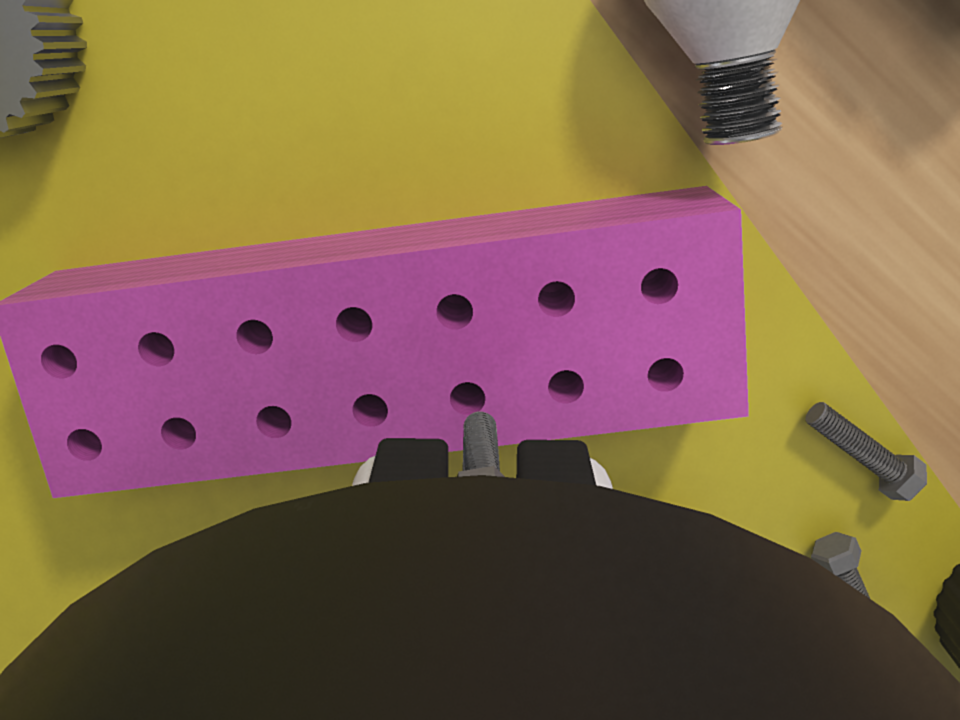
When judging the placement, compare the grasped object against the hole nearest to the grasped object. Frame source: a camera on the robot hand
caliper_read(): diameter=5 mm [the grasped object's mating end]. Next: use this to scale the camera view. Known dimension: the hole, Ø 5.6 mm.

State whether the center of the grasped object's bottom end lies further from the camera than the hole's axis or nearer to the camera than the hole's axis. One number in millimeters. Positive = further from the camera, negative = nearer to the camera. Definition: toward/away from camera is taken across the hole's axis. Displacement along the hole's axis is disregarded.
+0.1
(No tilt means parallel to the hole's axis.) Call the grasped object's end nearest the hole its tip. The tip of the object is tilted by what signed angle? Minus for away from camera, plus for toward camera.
+1.9°
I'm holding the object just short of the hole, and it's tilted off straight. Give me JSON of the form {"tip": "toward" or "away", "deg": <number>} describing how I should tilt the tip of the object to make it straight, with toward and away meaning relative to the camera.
{"tip": "away", "deg": 1.9}
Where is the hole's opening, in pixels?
[467, 398]
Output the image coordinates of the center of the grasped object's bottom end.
[479, 425]
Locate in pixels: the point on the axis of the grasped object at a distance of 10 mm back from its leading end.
[480, 457]
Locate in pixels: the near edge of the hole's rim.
[468, 382]
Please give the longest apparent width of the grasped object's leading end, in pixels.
33
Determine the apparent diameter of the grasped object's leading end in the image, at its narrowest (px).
30
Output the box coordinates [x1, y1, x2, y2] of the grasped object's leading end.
[463, 410, 496, 440]
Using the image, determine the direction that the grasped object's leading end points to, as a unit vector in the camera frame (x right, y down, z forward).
[-0.01, -0.37, 0.93]
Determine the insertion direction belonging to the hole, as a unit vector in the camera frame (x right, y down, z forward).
[0.01, -0.34, 0.94]
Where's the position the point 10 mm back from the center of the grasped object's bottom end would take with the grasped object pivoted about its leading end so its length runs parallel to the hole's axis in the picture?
[479, 455]
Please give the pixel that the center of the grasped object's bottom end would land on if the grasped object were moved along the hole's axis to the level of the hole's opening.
[480, 400]
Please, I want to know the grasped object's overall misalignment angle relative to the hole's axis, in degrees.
2.3
